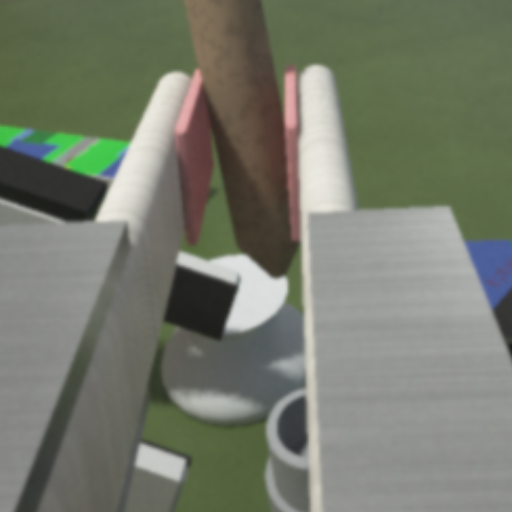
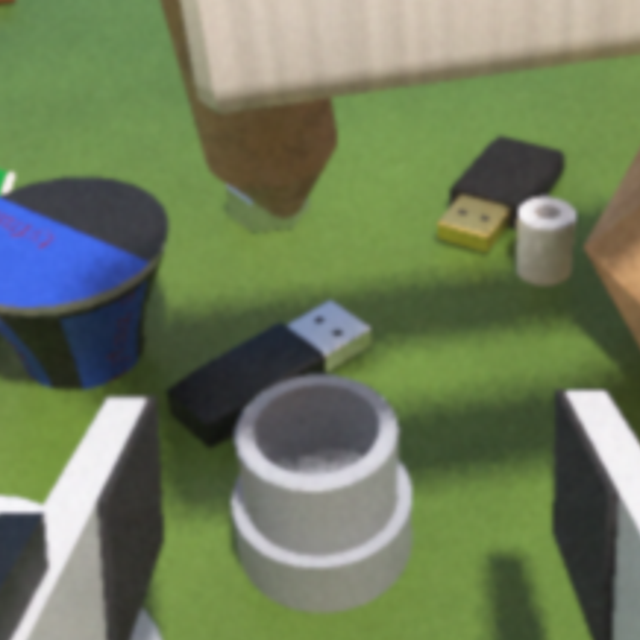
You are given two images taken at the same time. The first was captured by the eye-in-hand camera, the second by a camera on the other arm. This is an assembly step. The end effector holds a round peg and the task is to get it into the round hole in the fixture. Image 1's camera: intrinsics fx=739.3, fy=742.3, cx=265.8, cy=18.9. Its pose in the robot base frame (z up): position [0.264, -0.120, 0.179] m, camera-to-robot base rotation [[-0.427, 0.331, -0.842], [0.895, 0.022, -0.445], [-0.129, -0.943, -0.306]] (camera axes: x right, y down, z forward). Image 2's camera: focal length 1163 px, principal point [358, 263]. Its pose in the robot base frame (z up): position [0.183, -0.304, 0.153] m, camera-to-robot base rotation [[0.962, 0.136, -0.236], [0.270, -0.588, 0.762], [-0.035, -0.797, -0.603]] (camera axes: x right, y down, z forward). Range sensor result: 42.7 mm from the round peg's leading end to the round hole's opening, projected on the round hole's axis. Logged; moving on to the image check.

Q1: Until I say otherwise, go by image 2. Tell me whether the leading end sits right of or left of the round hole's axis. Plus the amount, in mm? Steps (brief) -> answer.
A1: Leading end at [286, 208], round hole at [316, 427]
Gap along the axis ≈ 42.7 mm
Pushed straight in, it lands at [307, 447]
Its miss has a component of 11.0 px left
Scale that way ≈ 6.76 px/mm
Offset = 11.0 / 6.76 = 1.6 mm
So: 1.6 mm left

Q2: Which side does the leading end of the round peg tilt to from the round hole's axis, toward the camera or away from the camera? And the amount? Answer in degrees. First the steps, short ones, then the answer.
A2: If it were straight, the round peg would be seen about 56° from end-on
It's seen about 52° from end-on
Its upper end leans 56 - 52 = 4° toward the camera, so its leading end points away from the camera
So: 4° away

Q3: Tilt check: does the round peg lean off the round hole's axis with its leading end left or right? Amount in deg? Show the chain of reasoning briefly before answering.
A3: Leading end at [286, 208]
10 mm back along its center line: [271, 143]
If it were straight, that would be at [280, 139]
The difference has a component of 9.2 px left
At about 8.39 px/mm, that's 9.2 / 8.39 = 1.1 mm
Its upper end leans asin(1.1 / 10) = 6° that way, so its leading end points right
So: 6° right

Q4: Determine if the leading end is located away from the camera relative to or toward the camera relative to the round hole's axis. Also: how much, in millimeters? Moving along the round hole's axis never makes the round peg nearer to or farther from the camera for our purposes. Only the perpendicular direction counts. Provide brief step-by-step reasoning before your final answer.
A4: Image 2: leading end at [286, 208], round hole at [316, 427]
Image 1: leading end at [278, 274], round hole at [314, 424]
Let g be the gap along the axis, d the offset away from image 2's camera, and s the offset to the right in image 2
s ≈ -1.6 mm
In image 2 it looks 27.5 mm out along the axis: 0.71 g + 0.71 d = 27.5
In image 1 it looks -3.5 mm across the axis (right is positive): 0.99 d - 0.13 s = -3.5
Solving: g = 42.5 mm, d = -3.7 mm
So: 3.7 mm toward

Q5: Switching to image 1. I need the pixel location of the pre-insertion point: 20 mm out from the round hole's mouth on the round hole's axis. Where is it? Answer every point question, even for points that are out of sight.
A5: [305, 358]

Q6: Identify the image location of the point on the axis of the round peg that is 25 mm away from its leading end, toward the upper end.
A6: [257, 173]

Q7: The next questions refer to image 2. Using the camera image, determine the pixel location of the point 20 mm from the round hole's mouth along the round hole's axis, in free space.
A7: [308, 326]

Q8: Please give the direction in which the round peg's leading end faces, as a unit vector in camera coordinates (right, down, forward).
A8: [0.14, 0.74, 0.66]

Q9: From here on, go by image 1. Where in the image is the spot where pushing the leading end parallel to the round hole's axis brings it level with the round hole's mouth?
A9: [299, 419]
